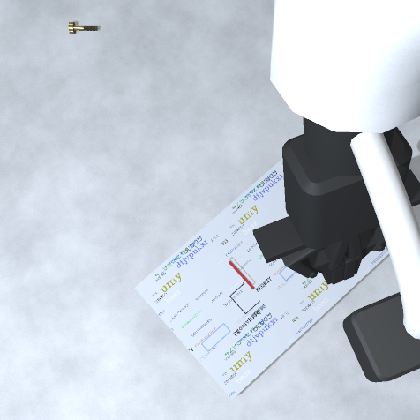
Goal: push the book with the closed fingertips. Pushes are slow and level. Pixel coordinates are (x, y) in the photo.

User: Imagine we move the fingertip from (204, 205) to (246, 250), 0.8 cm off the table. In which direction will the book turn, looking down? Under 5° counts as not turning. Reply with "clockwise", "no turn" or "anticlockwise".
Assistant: no turn
